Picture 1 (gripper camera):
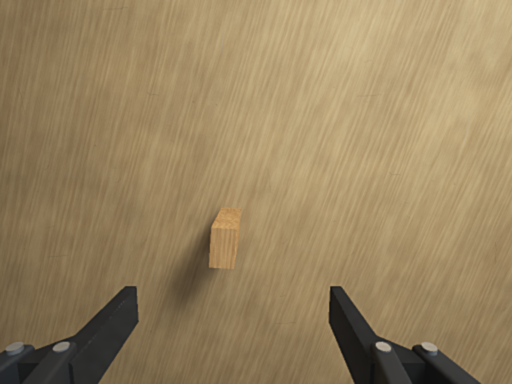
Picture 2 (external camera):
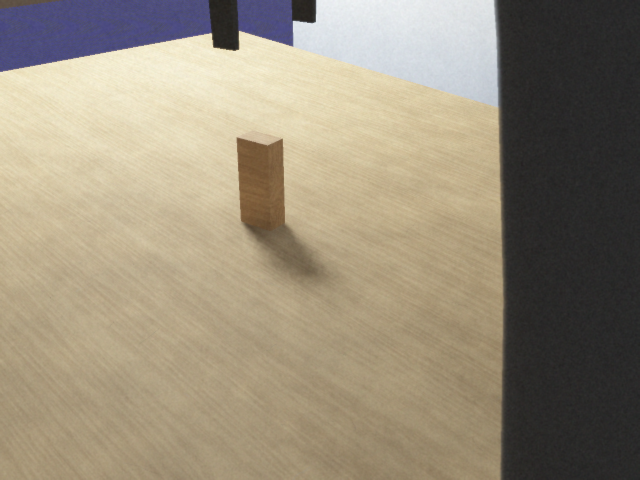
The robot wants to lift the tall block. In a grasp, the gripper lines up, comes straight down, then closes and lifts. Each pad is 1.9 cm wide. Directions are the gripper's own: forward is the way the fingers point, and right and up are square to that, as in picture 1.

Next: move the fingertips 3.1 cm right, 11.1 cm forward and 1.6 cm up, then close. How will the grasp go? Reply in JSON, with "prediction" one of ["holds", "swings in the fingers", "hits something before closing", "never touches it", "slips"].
{"prediction": "hits something before closing"}

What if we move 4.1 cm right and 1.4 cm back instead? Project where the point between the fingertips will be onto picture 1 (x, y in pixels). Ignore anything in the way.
(324, 321)

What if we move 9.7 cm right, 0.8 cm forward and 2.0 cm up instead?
(423, 258)
